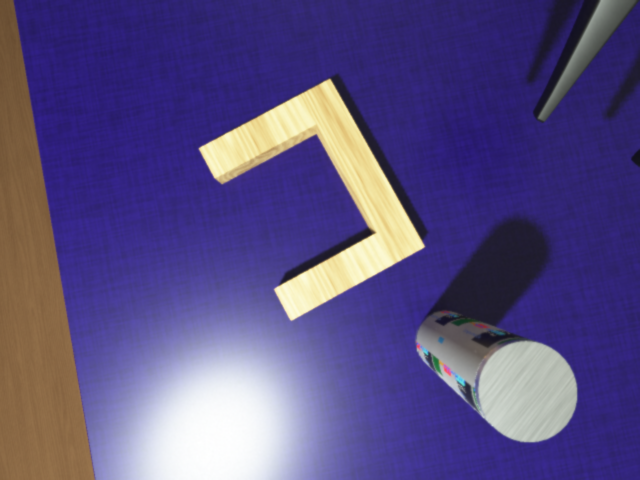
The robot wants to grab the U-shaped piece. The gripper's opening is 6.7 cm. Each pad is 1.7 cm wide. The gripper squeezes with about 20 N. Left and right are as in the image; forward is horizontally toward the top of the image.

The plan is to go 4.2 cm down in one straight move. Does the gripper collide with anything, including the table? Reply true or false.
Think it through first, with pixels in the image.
Path of the gripper's tip: (587, 141) to (548, 159)
Height above the table: 9.7 cm to 5.5 cm
Nothing is in the way.
Answer: false
